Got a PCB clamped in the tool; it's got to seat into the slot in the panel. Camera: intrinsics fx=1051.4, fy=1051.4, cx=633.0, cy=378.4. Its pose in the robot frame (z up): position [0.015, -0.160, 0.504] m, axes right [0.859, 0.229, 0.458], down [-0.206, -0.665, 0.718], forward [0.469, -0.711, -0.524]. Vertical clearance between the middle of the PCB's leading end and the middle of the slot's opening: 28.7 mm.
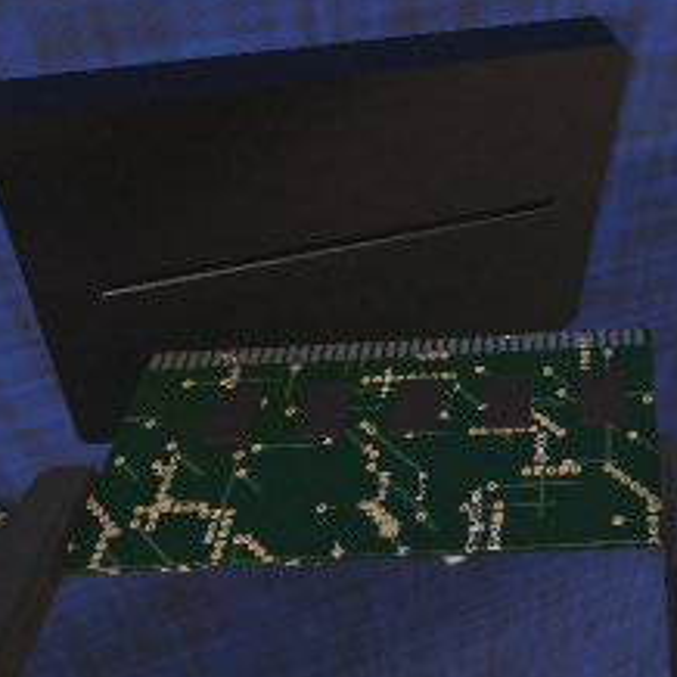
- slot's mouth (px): [350, 242]
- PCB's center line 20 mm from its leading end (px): [384, 435]
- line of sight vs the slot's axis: 45°
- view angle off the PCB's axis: 45°
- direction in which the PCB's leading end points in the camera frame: [-0.03, -0.71, 0.70]

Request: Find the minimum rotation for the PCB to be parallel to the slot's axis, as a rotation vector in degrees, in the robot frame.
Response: [2, 27, 0]

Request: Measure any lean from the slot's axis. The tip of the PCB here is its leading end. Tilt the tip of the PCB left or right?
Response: Left

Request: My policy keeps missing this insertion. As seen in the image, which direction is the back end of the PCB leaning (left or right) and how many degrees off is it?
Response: Left, 24 degrees

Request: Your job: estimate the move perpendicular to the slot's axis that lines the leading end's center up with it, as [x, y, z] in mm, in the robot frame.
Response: [0.9, -3.2, 0.0]

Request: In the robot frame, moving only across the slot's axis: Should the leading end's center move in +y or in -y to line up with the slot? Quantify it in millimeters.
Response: 3 mm -y

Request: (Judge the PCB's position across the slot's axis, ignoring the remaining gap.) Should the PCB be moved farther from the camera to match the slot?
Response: Yes

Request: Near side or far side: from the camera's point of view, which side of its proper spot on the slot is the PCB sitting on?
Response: Near side

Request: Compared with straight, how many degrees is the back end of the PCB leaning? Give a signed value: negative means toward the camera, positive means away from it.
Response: -12°

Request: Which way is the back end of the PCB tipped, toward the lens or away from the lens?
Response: Toward the lens

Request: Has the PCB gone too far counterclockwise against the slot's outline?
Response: Yes
